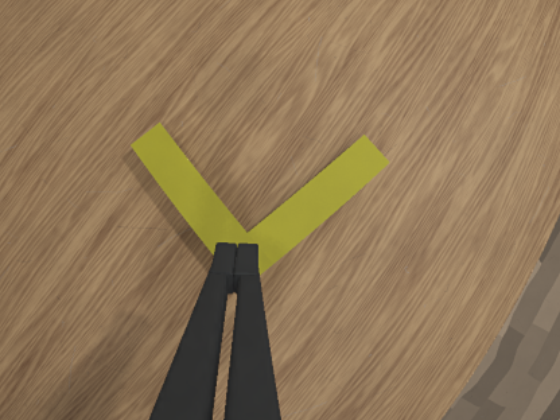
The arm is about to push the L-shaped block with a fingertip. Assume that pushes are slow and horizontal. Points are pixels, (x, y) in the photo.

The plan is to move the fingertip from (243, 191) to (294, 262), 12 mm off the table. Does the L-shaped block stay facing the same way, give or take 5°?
Yes
